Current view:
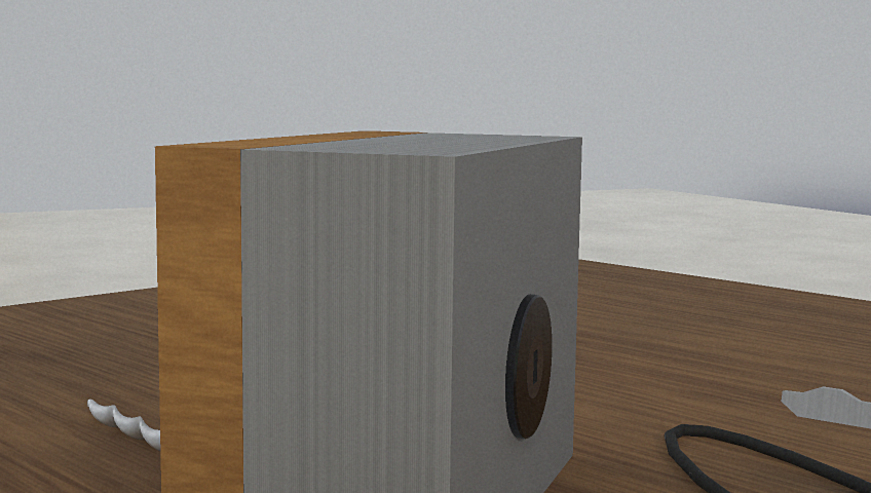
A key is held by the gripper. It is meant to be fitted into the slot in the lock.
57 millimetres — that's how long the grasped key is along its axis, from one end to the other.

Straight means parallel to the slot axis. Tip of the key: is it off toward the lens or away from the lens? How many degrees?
Away from the lens, 10°
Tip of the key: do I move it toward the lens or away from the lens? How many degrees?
Toward the lens, 10°
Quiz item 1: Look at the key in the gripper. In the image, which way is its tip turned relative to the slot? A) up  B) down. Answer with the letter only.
A
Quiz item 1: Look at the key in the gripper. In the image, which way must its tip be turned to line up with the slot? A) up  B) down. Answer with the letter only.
B
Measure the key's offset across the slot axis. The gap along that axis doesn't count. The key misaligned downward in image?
Yes
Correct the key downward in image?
No
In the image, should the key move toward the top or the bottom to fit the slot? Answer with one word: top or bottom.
top
